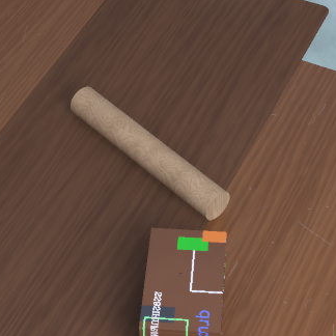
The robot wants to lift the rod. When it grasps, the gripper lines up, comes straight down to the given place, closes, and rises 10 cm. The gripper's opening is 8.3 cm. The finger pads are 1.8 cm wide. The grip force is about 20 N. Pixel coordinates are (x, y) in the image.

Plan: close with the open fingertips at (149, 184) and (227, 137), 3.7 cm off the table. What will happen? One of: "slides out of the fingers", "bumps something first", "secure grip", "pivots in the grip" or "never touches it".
never touches it
